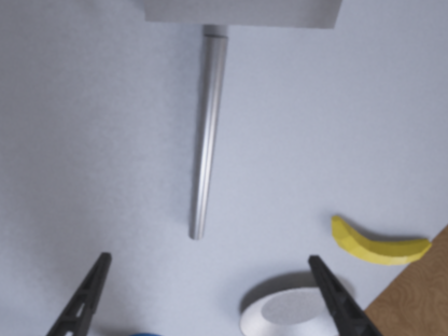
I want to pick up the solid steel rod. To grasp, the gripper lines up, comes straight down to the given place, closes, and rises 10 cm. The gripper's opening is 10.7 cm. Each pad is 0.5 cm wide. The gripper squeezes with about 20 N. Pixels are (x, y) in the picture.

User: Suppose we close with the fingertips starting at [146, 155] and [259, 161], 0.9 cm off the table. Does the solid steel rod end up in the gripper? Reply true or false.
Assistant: true
